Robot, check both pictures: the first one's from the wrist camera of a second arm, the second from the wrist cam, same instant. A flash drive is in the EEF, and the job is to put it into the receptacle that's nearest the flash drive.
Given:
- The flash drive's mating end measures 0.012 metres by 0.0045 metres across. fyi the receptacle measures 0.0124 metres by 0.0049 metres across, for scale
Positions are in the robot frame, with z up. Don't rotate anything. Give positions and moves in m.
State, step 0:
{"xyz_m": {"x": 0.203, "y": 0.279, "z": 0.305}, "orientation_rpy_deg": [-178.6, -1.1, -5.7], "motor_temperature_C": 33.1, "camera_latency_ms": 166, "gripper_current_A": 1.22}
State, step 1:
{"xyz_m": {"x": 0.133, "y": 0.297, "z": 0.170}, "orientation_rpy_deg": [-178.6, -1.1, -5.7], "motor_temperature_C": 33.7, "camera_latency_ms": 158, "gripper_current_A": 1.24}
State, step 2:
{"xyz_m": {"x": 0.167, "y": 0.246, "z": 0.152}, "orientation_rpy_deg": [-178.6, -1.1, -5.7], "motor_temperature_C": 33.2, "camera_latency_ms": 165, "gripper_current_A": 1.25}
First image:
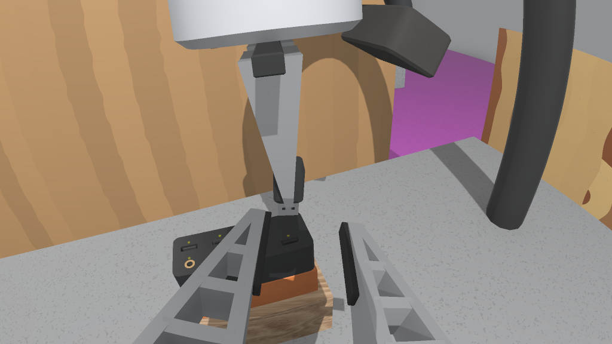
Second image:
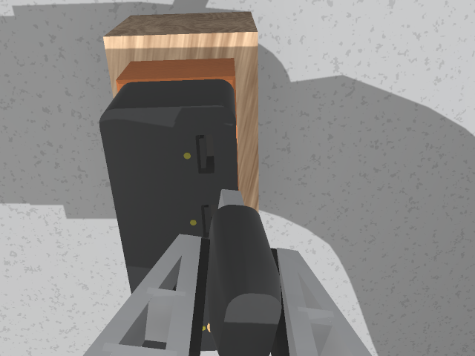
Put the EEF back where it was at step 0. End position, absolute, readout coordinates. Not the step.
{"x": 0.203, "y": 0.279, "z": 0.305}
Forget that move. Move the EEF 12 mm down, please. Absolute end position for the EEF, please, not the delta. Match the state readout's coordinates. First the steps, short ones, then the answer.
Now at {"x": 0.167, "y": 0.246, "z": 0.152}
Move by {"x": 0.000, "y": 0.000, "z": -0.012}
x: 0.167 + 0.000 = 0.167
y: 0.246 + 0.000 = 0.246
z: 0.152 - 0.012 = 0.140
Answer: {"x": 0.167, "y": 0.246, "z": 0.140}
